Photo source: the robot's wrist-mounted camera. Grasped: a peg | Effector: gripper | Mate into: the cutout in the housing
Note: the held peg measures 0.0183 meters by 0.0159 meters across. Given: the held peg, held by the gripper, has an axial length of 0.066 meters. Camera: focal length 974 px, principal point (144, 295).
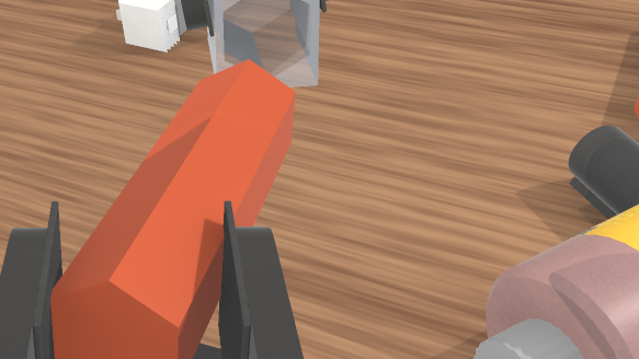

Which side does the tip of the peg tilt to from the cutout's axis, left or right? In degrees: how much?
Right, 18°
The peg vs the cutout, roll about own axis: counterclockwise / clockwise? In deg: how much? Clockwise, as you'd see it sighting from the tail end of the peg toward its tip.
Clockwise, 4°
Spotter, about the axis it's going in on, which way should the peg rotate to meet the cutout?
Counterclockwise
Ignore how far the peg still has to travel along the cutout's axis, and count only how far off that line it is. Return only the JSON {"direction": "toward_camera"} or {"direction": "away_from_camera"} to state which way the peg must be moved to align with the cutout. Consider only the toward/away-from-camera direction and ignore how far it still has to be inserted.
{"direction": "toward_camera"}
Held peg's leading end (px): (245, 111)
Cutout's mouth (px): (267, 33)
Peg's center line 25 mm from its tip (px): (205, 181)
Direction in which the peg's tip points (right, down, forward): [0.31, -0.55, 0.77]
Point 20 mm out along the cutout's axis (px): (279, 68)
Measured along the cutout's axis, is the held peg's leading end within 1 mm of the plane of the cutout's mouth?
No
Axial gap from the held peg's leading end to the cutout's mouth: 32.4 mm
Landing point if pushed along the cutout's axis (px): (230, 48)
